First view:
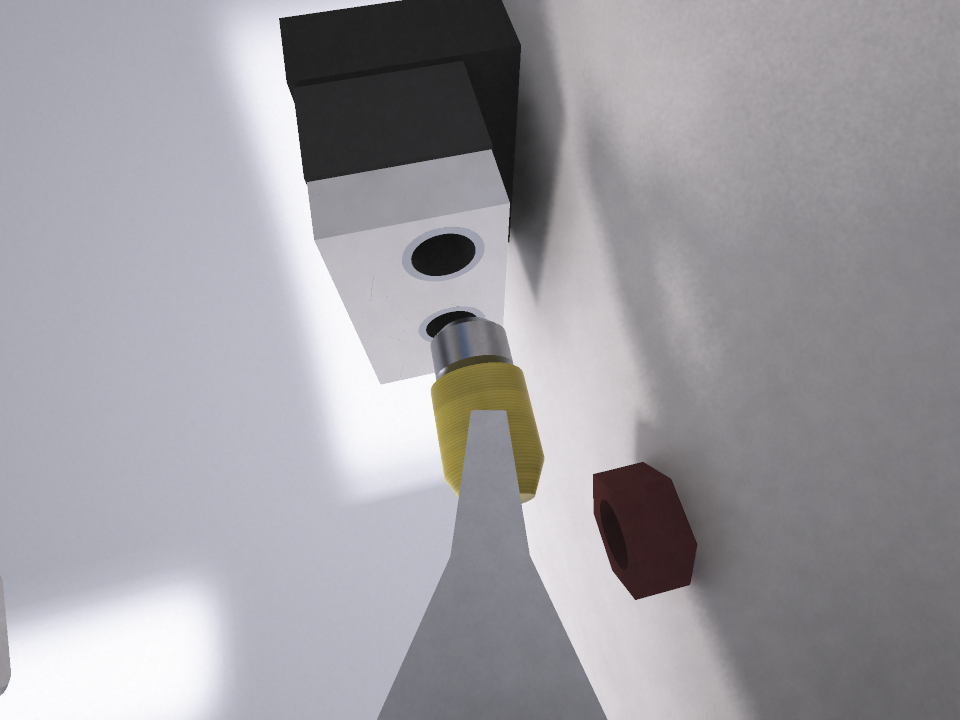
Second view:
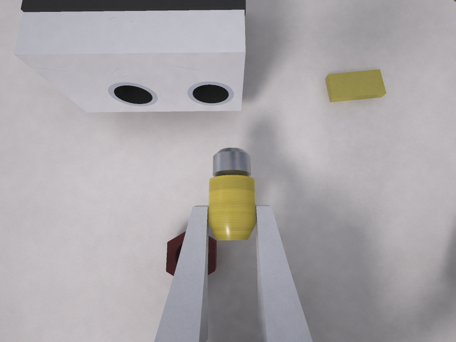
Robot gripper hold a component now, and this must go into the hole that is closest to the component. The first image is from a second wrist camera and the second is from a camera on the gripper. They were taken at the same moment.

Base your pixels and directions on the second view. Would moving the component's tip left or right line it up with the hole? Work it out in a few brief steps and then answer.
Tip at [231, 152], hole at [210, 94]
Gap along the axis ≈ 30.7 mm
Pushed straight in, it lands at [231, 94]
Its miss has a component of 20.3 px right
Scale that way ≈ 1.97 px/mm
Offset = 20.3 / 1.97 = 10.3 mm
=> Left
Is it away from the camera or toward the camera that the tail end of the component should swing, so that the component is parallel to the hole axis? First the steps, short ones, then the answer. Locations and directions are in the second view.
If it were straight, the component would be seen about 73° from end-on
It's seen about 70° from end-on
Its tail end leans 73 - 70 = 3° toward the camera, so its tip points away from the camera
=> Away
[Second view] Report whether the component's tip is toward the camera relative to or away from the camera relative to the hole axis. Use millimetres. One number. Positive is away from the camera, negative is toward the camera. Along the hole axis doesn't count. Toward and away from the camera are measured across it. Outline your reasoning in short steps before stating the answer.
The second view: tip at [231, 152], hole at [210, 94]
The first view: tip at [466, 331], hole at [443, 255]
Let g be the gap along the axis, d the offset away from the second view's camera, and s the offset to the right in the second view
s ≈ 10.3 mm
In the second view it looks 26.2 mm out along the axis: 0.87 g + 0.49 d - 0.02 s = 26.2
In the first view it looks 0.8 mm across the axis (right is positive): 0.99 d + 0.13 s = 0.8
Solving: g = 30.7 mm, d = -0.5 mm
=> -0.5
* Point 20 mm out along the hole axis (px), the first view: [459, 315]
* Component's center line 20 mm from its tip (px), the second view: [231, 193]
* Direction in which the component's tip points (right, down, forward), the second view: [-0.01, -0.96, 0.26]
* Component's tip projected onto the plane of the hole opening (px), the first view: [440, 231]
